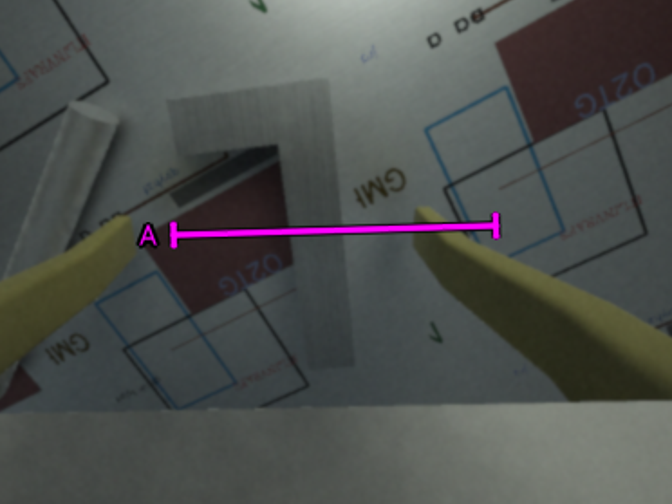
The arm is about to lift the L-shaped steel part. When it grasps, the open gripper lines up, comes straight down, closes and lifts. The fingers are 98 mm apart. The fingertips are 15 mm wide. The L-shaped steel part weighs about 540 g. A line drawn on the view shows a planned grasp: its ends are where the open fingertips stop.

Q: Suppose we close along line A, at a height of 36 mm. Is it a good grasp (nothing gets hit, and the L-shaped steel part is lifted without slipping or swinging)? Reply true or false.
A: false
